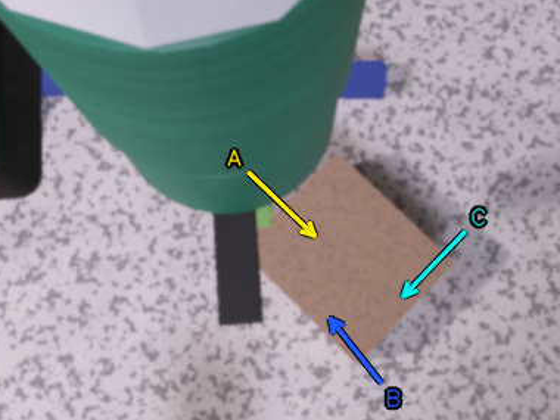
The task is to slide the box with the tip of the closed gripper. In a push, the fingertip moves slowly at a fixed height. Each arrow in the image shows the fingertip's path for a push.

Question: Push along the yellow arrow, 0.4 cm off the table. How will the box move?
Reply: It slides along with almost no turn.
